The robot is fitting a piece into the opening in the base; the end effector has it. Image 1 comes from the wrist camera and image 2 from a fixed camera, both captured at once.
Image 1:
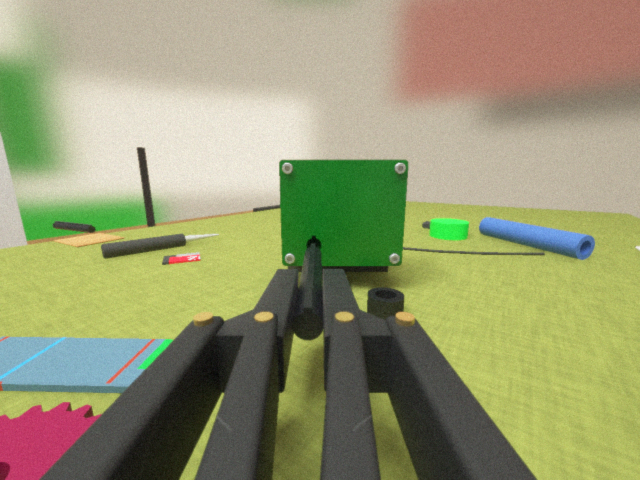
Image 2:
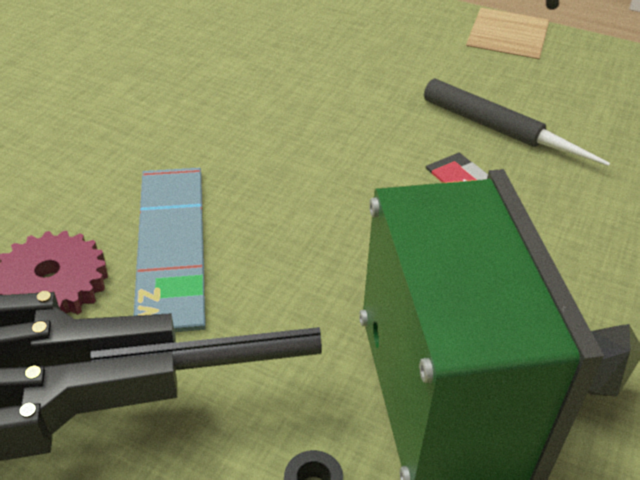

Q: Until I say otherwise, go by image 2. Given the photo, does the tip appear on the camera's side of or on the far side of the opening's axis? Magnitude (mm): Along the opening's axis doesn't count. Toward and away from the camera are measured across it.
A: 0 mm
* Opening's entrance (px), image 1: (313, 245)
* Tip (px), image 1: (313, 254)
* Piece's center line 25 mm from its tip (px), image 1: (312, 267)
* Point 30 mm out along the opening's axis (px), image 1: (312, 258)
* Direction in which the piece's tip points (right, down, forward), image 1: [0.00, -0.23, 0.97]
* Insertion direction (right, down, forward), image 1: [0.00, -0.23, 0.97]
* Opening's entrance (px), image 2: (375, 334)
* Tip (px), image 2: (319, 340)
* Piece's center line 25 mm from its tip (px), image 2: (253, 348)
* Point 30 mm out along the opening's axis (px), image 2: (297, 343)
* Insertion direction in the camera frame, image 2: [0.99, -0.09, 0.13]
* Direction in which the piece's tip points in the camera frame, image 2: [0.99, -0.09, 0.13]
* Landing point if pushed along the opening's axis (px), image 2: (375, 334)
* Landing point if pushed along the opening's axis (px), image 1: (313, 245)
